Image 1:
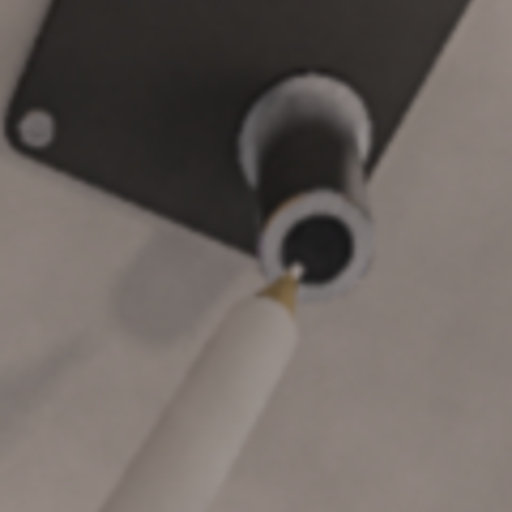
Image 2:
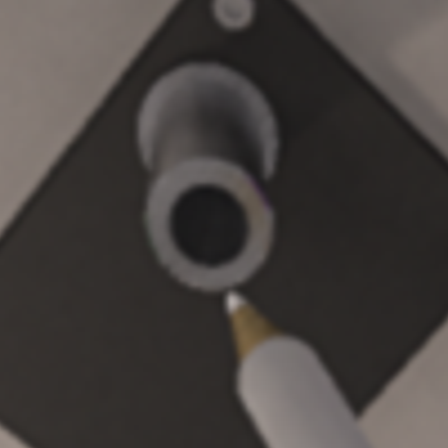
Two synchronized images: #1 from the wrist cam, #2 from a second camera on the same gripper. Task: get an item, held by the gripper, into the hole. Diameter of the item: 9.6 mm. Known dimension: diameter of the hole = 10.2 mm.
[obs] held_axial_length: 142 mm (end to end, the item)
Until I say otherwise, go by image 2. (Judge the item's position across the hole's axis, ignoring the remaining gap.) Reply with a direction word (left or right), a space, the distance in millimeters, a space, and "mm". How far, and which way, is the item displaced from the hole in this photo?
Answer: right 3 mm
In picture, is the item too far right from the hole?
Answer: Yes
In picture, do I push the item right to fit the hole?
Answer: No
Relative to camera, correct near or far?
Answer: Near
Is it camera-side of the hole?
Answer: No.
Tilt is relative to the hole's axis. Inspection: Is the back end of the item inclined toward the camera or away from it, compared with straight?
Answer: The back end is inclined 6° away from the camera.
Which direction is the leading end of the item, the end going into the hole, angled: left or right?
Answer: left
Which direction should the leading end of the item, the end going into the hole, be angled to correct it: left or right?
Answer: right
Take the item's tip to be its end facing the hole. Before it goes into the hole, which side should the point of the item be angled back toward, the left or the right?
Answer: It should be angled back toward the right.
